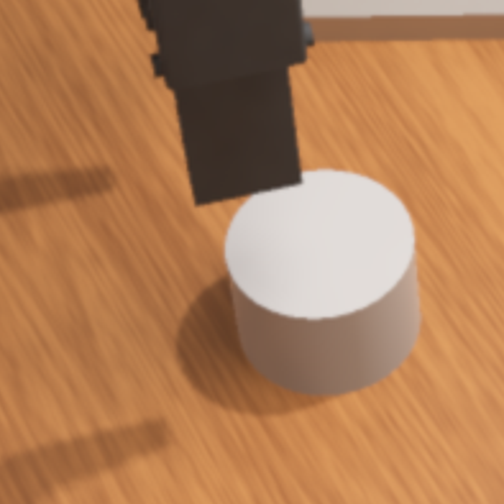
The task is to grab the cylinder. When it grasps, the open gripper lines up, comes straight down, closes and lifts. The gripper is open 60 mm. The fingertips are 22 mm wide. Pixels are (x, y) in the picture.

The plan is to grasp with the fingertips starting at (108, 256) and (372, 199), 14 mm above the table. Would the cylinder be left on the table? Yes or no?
Yes
